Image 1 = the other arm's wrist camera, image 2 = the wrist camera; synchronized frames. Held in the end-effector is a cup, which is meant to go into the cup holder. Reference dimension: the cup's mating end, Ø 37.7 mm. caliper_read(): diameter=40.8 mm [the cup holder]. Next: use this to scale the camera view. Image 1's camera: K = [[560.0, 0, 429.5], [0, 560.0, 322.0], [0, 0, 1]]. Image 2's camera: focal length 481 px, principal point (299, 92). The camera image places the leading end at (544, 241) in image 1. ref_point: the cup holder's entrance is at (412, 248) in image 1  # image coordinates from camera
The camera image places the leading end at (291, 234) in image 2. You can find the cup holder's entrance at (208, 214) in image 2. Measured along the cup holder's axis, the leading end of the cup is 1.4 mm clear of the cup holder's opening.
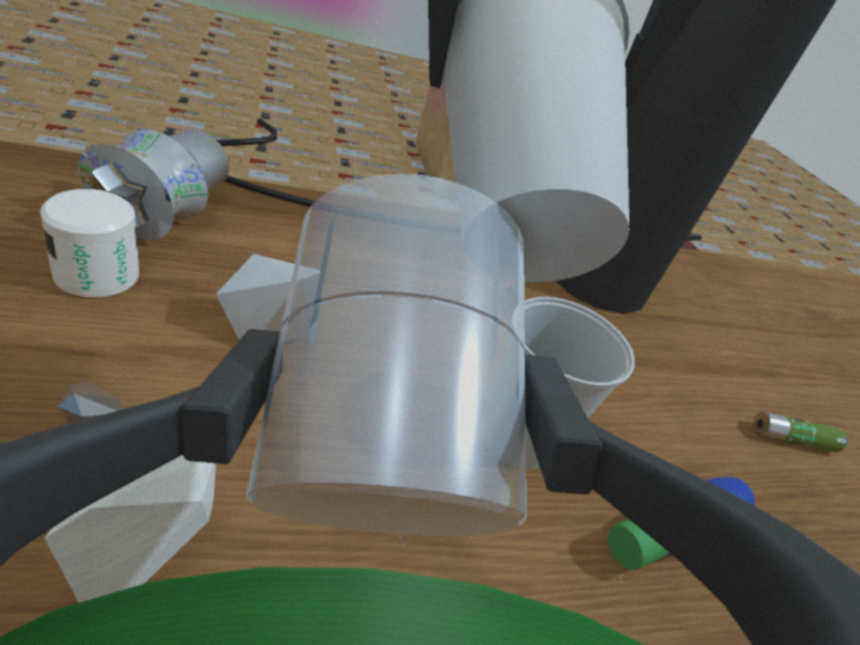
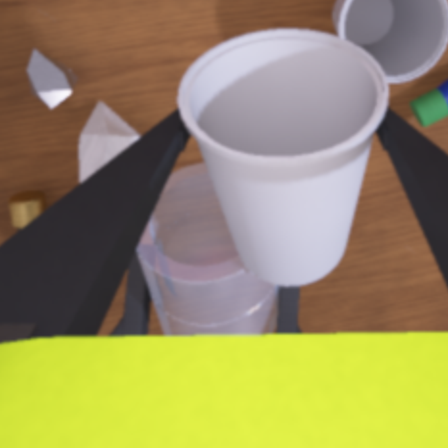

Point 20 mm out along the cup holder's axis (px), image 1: (419, 183)
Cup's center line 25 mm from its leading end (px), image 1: (538, 158)
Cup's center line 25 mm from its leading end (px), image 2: (288, 186)
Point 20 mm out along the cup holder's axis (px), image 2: (202, 177)
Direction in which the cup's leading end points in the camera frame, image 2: [0.02, 0.78, 0.63]
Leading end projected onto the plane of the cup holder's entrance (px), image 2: (291, 236)
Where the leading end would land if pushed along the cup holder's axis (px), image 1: (544, 246)
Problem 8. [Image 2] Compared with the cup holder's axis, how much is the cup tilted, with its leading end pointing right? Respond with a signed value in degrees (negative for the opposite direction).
2
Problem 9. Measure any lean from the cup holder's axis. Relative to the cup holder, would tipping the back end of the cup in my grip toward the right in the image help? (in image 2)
Yes
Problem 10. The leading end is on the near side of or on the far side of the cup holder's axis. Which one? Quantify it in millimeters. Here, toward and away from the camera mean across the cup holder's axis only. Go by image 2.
13 mm to the near side
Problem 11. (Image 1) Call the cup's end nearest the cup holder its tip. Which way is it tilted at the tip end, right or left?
right
